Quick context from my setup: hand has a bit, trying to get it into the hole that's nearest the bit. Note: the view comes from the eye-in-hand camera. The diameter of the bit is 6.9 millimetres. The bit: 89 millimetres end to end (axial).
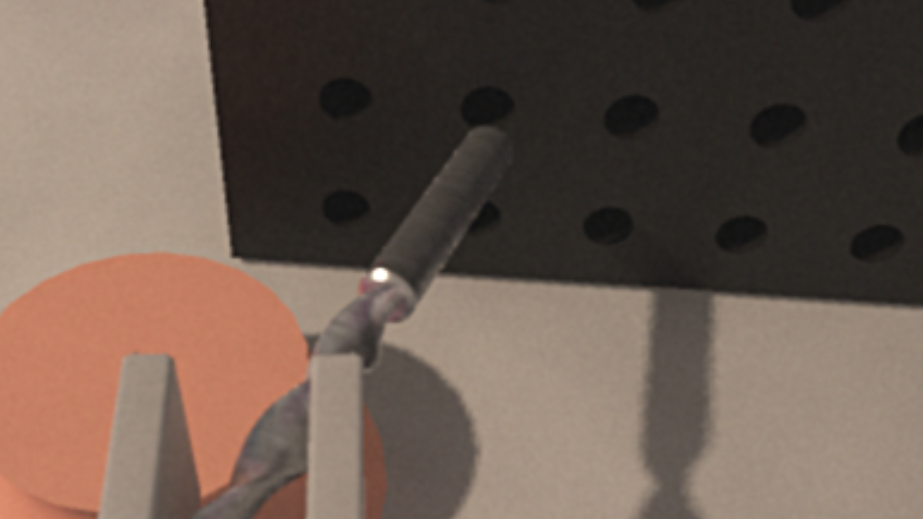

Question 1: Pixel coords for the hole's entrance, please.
(487, 109)

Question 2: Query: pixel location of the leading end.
(489, 147)

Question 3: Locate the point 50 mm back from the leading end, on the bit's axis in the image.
(350, 348)

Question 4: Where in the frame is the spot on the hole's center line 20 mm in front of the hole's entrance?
(483, 202)

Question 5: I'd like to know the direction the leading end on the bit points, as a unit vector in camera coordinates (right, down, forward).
[0.38, -0.58, 0.72]

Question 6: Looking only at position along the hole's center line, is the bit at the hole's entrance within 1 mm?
no

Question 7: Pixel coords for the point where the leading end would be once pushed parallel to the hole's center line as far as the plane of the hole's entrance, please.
(491, 111)

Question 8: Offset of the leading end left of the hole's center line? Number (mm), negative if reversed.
-0.5

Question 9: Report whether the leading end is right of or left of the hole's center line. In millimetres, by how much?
right, 0.5 mm

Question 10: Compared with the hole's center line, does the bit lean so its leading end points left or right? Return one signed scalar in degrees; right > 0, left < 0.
+16

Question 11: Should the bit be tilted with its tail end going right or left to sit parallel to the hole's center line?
right

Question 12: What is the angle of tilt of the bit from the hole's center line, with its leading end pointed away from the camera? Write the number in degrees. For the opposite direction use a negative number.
+12

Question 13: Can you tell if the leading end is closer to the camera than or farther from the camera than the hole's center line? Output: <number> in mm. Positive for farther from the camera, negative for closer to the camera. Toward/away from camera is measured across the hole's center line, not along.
+0.3
